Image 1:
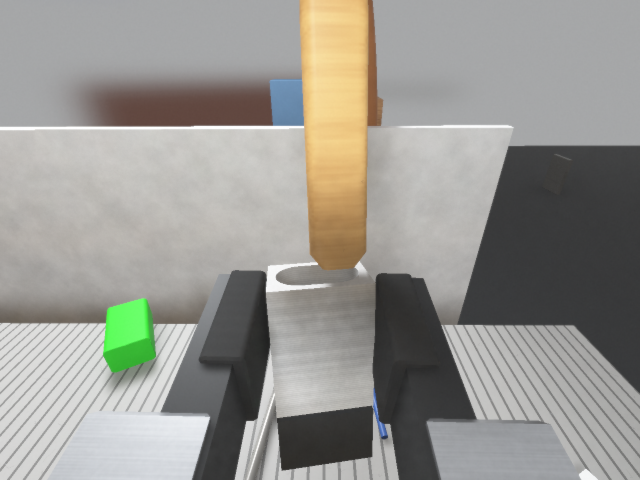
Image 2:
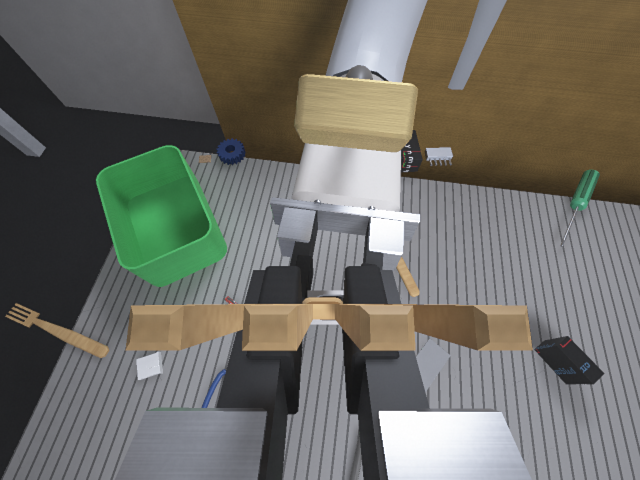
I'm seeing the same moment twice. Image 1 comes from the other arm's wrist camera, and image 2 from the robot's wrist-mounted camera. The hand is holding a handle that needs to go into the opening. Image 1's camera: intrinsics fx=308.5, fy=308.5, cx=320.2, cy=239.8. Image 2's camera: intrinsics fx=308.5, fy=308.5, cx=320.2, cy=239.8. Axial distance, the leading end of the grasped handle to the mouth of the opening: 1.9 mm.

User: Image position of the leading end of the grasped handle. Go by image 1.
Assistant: x=338, y=266

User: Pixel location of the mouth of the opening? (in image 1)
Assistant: x=317, y=273

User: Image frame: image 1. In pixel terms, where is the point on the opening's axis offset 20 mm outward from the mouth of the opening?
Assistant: x=314, y=197

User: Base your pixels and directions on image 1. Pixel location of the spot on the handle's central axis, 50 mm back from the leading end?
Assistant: x=334, y=48

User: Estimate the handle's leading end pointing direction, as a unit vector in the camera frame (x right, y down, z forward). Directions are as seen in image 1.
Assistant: [0.03, 0.96, 0.27]

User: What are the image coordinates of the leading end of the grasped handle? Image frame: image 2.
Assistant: x=322, y=305

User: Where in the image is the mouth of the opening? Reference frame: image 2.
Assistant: x=332, y=307

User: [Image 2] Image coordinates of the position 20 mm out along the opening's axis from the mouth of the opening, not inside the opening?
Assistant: x=333, y=308

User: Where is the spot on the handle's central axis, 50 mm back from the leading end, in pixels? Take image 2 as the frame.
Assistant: x=322, y=306

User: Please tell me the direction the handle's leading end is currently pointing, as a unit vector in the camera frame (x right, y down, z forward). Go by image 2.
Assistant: [0.00, 0.20, 0.98]

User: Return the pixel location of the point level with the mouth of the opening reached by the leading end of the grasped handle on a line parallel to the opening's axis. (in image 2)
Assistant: x=322, y=305

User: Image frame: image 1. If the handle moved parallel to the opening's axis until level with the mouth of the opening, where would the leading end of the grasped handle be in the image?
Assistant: x=338, y=273

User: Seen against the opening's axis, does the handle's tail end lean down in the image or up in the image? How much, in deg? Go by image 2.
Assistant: 0.0 deg

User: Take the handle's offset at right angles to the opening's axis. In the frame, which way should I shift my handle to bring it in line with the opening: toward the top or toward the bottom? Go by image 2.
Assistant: bottom

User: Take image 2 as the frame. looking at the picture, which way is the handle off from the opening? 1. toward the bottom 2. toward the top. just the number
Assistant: 2

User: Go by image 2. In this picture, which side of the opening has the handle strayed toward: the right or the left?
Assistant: It has strayed toward the left.

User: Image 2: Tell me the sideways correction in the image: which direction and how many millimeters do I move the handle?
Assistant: Right, 5 mm

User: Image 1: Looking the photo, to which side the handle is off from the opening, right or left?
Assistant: Right

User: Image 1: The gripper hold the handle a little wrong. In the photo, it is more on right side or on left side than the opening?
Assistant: Right side

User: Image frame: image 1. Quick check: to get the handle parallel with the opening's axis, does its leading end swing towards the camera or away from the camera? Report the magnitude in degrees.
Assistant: 0.0 deg
